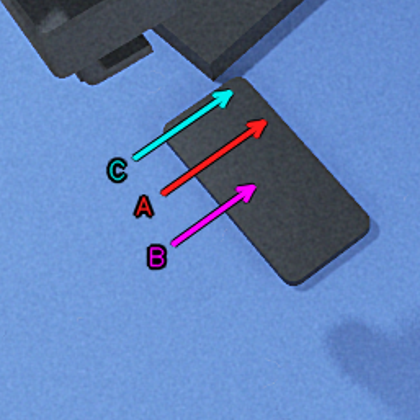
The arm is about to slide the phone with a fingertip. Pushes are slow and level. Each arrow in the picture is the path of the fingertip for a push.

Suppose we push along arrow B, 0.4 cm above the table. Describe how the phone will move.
It slides along with almost no turn.
